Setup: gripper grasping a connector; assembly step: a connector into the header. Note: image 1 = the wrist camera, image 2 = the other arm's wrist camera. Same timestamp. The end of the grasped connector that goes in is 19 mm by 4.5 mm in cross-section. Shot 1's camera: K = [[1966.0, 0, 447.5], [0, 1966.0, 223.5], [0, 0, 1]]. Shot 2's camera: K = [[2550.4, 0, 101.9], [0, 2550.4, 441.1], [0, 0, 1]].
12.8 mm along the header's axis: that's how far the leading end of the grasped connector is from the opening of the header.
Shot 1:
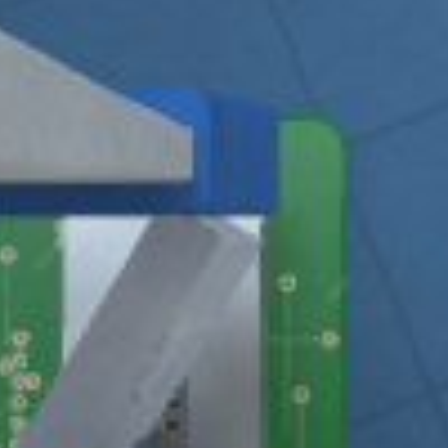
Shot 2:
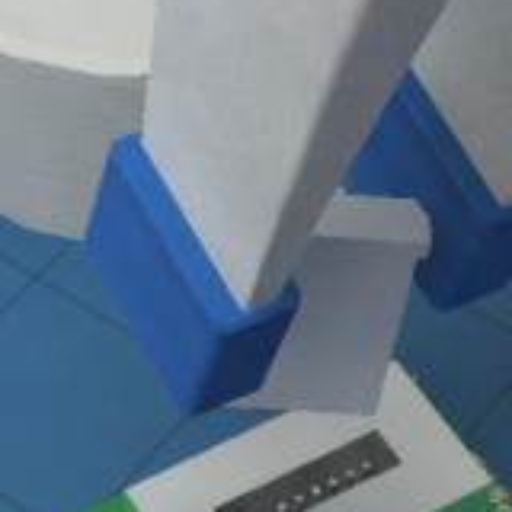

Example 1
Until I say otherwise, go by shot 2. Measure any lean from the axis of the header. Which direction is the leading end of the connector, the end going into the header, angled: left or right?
left

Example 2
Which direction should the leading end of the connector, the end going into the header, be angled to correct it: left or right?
right

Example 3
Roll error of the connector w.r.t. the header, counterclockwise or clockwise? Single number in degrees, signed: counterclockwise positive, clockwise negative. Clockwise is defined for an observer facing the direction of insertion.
-31

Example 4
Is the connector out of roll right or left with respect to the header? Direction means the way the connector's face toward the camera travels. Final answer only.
Left

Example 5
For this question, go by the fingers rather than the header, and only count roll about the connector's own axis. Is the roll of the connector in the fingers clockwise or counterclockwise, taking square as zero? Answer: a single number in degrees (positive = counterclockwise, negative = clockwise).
-31

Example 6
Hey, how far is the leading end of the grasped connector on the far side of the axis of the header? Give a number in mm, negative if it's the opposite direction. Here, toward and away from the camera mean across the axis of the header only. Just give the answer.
+2.0

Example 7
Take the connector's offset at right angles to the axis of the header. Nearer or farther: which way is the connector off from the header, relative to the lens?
Farther

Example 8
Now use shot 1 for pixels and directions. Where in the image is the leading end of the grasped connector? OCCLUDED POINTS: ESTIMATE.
(184,324)

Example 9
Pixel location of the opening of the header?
(161,348)

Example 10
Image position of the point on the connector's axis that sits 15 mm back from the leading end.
(150,333)

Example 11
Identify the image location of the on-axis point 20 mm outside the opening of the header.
(129,342)

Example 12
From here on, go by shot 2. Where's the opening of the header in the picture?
(308,485)

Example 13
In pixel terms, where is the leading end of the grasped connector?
(276,392)

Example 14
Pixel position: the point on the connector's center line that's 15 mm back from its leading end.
(296,296)

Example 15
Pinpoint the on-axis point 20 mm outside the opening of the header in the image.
(314,365)

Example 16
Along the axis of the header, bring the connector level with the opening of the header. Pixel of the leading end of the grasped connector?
(274,468)

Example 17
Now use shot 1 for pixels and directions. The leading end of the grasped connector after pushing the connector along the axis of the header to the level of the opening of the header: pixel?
(201,329)

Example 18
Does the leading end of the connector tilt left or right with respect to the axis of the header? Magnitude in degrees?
3° right

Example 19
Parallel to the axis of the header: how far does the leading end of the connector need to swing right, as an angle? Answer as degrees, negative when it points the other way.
-3
